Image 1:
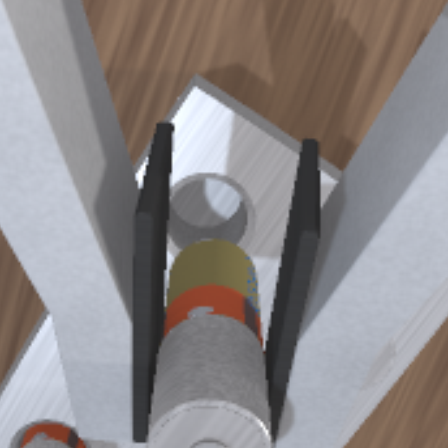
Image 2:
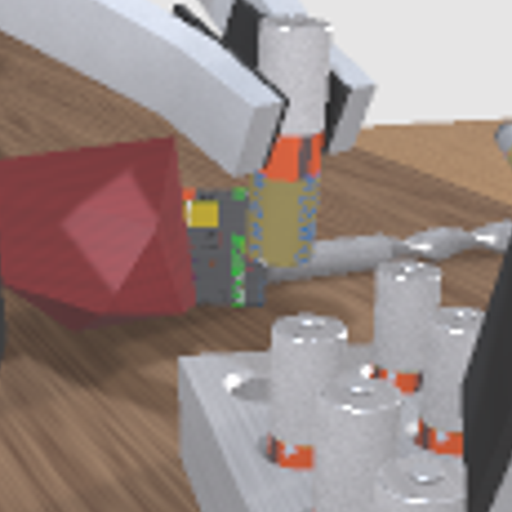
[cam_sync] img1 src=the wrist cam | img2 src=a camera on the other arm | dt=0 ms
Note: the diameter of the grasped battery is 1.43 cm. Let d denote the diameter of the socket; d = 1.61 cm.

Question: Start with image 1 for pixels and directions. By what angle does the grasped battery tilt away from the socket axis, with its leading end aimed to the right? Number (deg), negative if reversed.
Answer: 2

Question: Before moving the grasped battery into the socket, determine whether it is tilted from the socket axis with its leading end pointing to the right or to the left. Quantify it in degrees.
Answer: Right, 2 degrees

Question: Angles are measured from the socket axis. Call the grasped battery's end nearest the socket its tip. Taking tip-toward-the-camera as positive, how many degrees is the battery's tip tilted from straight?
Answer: 4 degrees

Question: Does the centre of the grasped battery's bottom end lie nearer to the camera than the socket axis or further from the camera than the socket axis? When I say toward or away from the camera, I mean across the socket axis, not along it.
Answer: Further
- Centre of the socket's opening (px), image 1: (206, 220)
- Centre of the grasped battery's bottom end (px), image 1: (212, 279)
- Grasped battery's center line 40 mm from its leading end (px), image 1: (210, 409)
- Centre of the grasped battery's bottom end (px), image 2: (279, 255)
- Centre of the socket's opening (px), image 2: (267, 385)
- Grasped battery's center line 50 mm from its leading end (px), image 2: (296, 21)
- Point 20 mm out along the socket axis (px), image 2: (270, 300)
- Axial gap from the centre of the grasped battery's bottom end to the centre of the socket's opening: 30.2 mm
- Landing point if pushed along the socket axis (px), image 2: (275, 386)
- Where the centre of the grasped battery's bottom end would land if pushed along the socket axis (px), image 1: (210, 228)

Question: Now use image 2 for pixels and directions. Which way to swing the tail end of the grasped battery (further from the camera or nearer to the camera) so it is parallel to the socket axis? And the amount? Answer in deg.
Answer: Further, 4 degrees

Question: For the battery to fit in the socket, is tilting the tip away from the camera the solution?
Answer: No
